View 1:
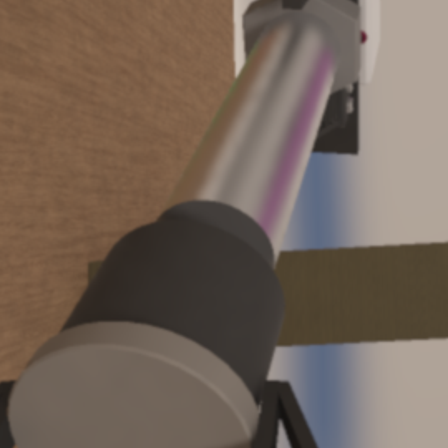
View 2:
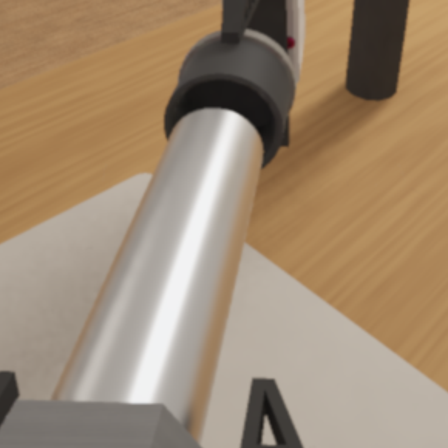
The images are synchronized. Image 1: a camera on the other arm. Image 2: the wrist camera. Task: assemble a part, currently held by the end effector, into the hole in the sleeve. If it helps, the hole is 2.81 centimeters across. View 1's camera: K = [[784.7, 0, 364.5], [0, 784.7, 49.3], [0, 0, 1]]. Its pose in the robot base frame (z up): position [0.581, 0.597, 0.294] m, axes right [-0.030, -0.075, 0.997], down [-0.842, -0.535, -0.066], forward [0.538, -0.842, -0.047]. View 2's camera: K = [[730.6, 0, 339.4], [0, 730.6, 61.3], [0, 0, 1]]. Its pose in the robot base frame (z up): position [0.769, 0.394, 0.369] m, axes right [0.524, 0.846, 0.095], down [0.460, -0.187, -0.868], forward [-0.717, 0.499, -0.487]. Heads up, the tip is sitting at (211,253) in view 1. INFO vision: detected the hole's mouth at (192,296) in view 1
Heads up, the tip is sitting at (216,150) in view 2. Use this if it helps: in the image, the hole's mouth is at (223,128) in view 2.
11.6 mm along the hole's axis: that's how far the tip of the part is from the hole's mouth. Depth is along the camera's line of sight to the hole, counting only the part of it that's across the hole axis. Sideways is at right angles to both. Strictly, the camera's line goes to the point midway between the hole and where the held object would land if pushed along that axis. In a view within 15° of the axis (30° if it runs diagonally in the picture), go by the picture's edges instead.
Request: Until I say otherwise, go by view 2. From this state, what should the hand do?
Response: It's lined up and straight, so guide it straight in.
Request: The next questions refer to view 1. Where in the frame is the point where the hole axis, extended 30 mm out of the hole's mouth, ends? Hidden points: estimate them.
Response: (236,195)
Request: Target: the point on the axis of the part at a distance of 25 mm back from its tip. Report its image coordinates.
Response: (244,177)
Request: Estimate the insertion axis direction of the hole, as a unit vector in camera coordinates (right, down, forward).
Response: [-0.11, 0.42, -0.90]
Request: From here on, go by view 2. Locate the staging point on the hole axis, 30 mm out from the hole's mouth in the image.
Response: (202,191)
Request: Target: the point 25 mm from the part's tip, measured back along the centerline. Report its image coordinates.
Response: (196,208)
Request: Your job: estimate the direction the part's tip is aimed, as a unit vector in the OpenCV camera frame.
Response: [0.02, -0.41, 0.91]
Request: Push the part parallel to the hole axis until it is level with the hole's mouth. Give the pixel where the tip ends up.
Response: (223,128)
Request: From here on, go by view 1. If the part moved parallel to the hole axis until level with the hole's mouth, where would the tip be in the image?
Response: (192,296)
